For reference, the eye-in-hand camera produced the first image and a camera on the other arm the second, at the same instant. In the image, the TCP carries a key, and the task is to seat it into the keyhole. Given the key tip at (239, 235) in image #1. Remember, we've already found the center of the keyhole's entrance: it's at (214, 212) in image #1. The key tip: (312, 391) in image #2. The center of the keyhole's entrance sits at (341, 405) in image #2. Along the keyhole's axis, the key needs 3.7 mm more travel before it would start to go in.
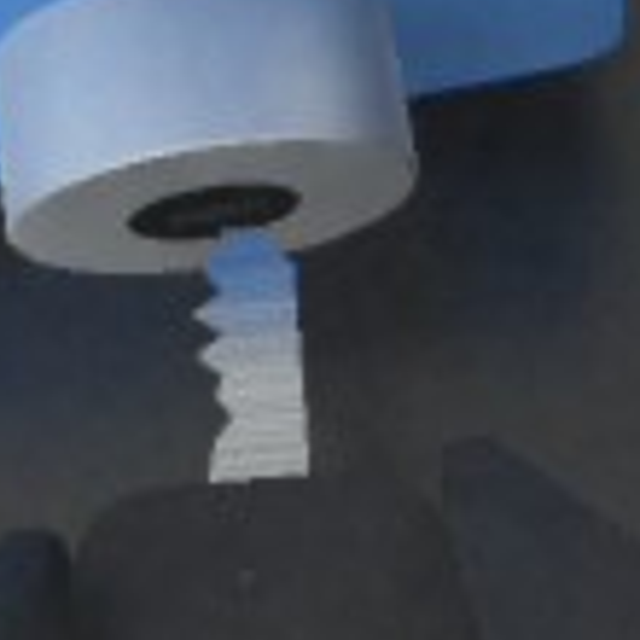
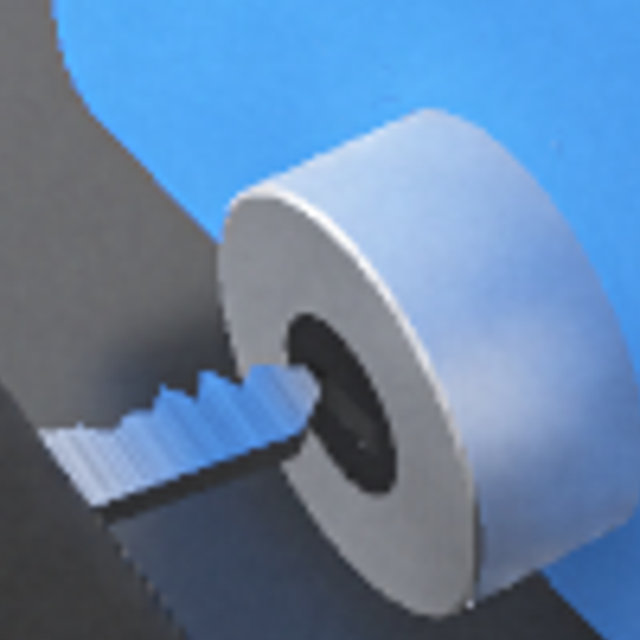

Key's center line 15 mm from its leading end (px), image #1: (253, 434)
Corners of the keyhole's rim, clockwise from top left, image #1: (158, 217), (262, 197), (268, 207), (166, 228)
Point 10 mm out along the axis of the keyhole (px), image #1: (233, 339)
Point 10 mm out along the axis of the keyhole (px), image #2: (215, 467)
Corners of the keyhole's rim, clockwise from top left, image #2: (307, 354), (374, 423), (375, 455), (309, 386)
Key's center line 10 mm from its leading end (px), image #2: (176, 440)
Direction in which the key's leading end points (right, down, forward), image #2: [0.87, -0.28, 0.41]
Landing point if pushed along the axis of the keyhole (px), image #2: (358, 368)
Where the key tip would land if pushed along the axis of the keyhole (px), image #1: (232, 187)

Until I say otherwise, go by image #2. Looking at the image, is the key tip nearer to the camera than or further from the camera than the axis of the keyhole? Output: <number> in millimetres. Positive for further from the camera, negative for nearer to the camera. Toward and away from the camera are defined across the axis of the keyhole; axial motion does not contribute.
-6

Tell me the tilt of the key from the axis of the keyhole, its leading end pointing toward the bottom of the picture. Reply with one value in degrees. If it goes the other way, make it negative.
6

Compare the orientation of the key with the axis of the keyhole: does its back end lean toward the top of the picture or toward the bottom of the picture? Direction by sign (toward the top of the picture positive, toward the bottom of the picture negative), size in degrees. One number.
6
